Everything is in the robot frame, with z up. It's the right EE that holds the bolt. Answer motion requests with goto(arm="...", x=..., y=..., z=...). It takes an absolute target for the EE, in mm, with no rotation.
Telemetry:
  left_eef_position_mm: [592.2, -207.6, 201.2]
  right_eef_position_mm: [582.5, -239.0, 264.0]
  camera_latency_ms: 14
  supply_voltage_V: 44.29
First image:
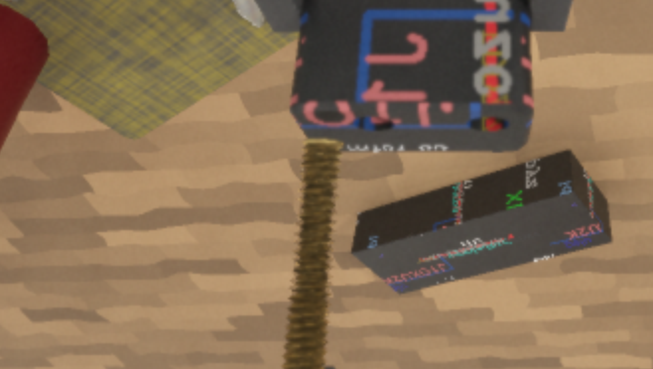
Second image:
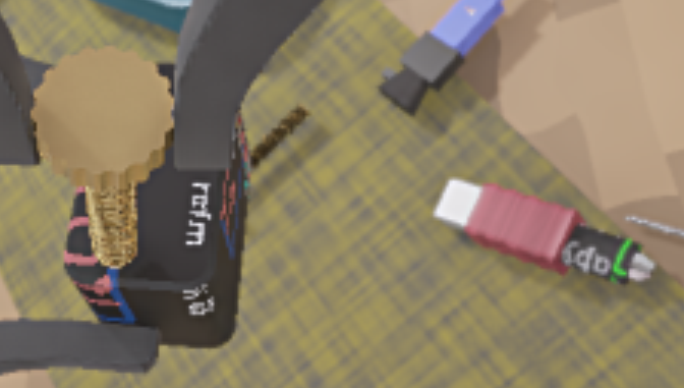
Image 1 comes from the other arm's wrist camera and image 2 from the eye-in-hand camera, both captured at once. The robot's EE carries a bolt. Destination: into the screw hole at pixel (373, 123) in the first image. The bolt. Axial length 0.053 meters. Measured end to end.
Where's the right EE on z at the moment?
264.0
